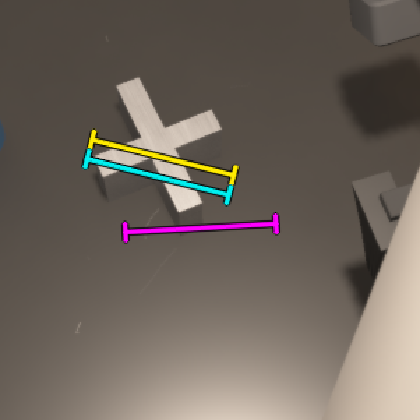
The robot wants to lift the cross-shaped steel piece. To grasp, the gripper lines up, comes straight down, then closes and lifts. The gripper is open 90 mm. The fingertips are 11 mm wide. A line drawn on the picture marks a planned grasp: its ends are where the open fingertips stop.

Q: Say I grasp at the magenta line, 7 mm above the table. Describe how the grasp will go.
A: It slips out of the fingers as they lift.
